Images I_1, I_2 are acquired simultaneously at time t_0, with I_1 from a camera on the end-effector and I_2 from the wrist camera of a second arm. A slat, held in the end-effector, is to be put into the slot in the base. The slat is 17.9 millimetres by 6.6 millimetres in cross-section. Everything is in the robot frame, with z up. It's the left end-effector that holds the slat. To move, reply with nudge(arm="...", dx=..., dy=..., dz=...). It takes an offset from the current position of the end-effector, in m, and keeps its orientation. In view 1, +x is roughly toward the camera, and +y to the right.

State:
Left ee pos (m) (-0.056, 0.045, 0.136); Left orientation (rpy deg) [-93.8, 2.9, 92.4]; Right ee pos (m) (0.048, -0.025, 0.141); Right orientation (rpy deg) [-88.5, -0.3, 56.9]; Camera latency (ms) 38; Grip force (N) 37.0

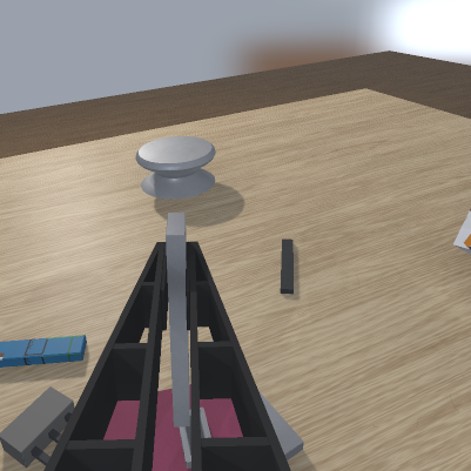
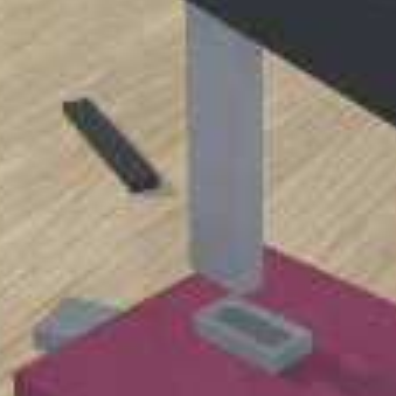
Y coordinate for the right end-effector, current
-0.025 m

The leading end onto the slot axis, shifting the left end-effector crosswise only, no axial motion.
nudge(arm="left", dx=0.003, dy=0.005, dz=0.000)

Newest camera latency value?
38 ms

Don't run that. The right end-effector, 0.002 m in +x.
nudge(arm="right", dx=0.002, dy=0.000, dz=0.000)
